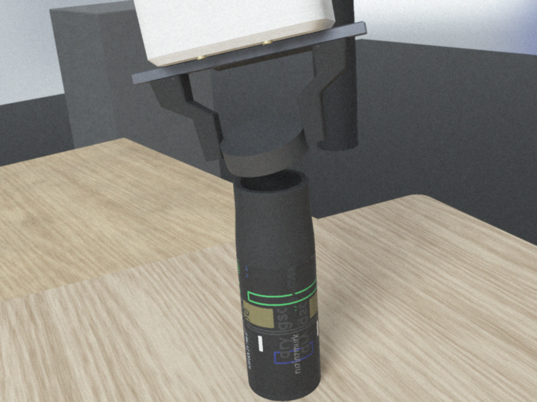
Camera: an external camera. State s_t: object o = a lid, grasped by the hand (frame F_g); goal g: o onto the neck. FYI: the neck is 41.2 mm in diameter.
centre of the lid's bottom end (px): [268, 154]
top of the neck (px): [270, 180]
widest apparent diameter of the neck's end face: 73 px
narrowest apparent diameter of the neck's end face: 24 px
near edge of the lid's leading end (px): [271, 174]
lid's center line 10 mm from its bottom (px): [263, 138]
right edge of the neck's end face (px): [307, 177]
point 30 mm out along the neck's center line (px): [267, 126]
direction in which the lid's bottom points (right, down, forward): [0.27, 0.83, 0.49]
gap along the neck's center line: 15.0 mm
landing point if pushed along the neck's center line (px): [270, 181]
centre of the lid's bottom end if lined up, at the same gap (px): [269, 153]
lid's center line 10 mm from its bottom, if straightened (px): [267, 136]
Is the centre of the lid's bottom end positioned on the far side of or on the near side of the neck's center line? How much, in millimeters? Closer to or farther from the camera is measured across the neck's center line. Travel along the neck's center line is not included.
near side, 1.6 mm
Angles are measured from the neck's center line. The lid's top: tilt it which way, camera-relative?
Away from the camera.
